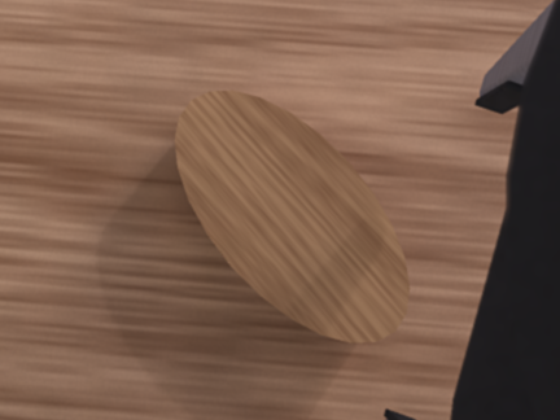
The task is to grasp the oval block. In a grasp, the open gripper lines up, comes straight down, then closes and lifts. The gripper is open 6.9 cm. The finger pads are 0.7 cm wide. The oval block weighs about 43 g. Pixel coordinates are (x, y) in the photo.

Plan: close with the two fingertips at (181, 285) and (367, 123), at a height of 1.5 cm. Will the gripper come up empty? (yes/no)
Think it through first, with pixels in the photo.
Way in: clear.
The fingers overlap it by 1.3 cm from their tips.
Width at the pads: 4.0 cm
Once gripped, the pads press on it head-on.
Weight: about 43 g
Center of mass: (285, 215), 0.4 cm horizontally from the middle of where it's gripped
The pads can hold that.
Answer: no
